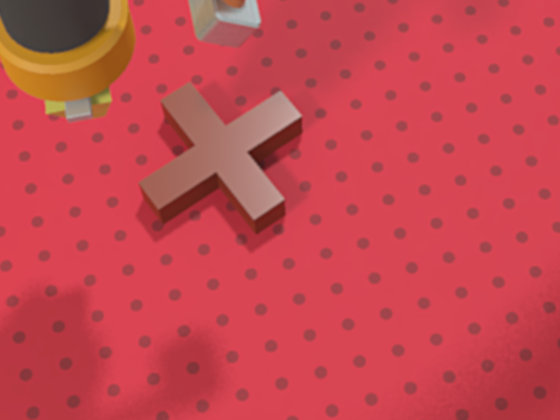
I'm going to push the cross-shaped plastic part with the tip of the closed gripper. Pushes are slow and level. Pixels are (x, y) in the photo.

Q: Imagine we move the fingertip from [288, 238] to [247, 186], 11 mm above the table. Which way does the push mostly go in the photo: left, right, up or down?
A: up

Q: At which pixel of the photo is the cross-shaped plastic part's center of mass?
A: [222, 157]

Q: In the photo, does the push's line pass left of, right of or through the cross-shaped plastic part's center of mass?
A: Through it

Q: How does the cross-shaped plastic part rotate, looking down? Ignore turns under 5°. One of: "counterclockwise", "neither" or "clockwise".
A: neither
